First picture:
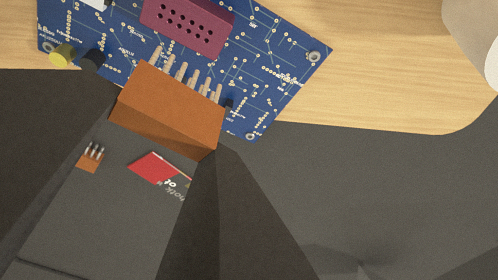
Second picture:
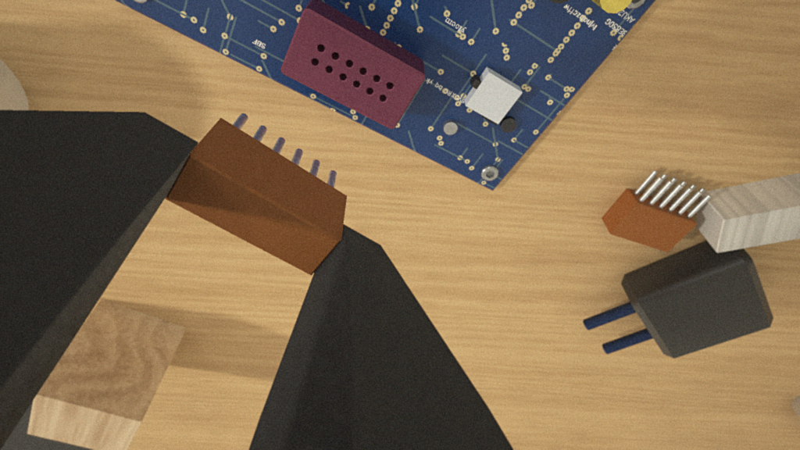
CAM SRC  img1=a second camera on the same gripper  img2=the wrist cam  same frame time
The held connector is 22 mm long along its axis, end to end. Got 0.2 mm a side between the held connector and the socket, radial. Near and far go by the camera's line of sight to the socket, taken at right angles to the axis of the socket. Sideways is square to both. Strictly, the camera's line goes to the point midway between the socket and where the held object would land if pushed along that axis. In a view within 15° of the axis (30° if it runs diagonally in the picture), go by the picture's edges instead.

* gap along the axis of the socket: 33.3 mm
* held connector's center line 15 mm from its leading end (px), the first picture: (171, 112)
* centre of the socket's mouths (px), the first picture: (185, 24)

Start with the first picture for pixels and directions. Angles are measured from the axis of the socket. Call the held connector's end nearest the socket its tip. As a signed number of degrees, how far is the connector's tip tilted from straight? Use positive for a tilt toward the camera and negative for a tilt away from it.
+7°

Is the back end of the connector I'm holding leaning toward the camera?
No.
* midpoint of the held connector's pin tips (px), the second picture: (285, 154)

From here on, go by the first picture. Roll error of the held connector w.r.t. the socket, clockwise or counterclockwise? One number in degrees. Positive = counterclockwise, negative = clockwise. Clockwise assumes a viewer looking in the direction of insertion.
-9

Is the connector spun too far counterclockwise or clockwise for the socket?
Clockwise
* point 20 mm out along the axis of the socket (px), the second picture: (342, 112)
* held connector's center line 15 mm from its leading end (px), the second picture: (266, 196)
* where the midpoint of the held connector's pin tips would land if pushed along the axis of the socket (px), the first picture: (209, 20)
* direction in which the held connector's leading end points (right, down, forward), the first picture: [0.12, -0.78, 0.62]
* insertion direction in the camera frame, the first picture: [0.06, -0.71, 0.70]

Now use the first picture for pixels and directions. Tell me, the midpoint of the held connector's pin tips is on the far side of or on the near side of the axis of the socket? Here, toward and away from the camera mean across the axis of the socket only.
near side

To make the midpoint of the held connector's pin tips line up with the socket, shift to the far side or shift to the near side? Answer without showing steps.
far side
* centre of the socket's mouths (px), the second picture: (352, 74)
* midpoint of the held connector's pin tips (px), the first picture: (188, 72)
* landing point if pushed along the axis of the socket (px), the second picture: (316, 80)

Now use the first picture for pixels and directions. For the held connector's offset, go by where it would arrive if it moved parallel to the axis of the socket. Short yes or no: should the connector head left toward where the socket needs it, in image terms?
Yes

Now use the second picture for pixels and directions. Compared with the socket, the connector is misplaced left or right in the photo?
Left
